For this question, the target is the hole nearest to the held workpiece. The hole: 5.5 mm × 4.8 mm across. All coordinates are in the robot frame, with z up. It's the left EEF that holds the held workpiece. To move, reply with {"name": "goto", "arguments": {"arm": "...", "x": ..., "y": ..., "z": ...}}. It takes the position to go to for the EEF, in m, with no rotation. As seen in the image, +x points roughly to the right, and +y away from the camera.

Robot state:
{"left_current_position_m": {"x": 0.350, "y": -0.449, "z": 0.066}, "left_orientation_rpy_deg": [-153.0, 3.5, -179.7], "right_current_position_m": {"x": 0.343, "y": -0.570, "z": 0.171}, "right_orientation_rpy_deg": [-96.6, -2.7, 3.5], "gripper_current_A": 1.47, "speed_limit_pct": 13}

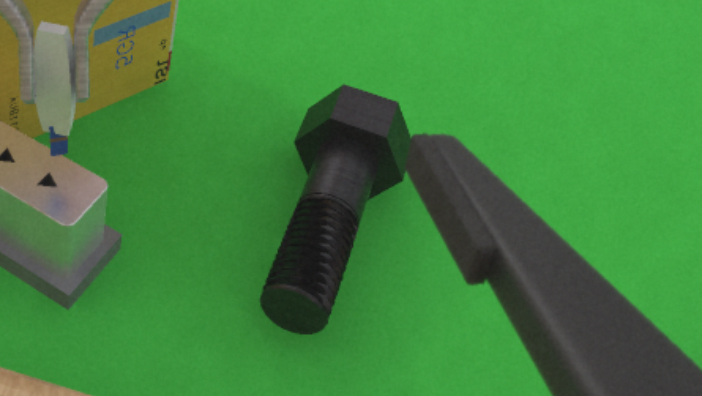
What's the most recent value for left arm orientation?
[-153.0, 3.5, -179.7]

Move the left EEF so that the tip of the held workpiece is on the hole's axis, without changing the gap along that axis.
{"name": "goto", "arguments": {"arm": "left", "x": 0.347, "y": -0.452, "z": 0.066}}
